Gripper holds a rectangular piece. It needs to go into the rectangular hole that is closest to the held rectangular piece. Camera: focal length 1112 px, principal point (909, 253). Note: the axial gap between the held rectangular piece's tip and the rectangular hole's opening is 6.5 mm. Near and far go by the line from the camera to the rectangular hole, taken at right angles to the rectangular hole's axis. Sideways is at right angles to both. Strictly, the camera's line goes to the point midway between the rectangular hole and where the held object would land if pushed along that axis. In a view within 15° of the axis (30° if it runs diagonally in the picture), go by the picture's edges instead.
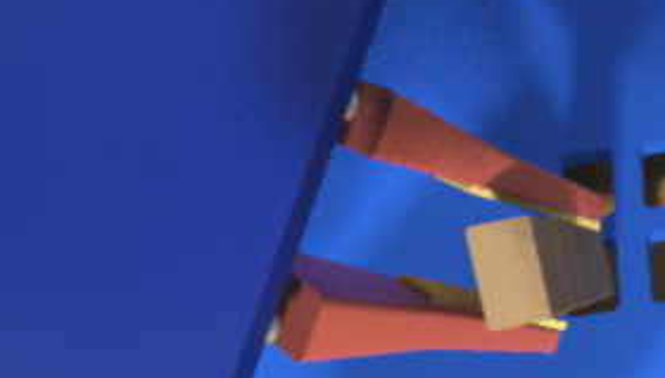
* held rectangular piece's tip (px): (583, 261)
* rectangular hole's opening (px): (591, 277)
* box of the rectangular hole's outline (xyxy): [561, 237, 621, 318]
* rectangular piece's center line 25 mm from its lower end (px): (560, 265)
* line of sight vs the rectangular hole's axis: 34°
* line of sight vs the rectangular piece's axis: 10°
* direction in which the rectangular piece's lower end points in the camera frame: [-0.11, -0.02, 0.99]
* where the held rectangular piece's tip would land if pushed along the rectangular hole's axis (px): (591, 277)
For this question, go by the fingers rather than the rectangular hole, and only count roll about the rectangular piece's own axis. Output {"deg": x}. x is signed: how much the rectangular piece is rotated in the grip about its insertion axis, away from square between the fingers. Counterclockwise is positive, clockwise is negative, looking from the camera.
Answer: {"deg": 31}
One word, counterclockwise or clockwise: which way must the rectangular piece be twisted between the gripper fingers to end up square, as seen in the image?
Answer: clockwise
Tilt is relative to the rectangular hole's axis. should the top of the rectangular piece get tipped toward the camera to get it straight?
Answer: no
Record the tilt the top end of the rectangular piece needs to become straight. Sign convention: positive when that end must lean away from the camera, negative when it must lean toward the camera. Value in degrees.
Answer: 32°
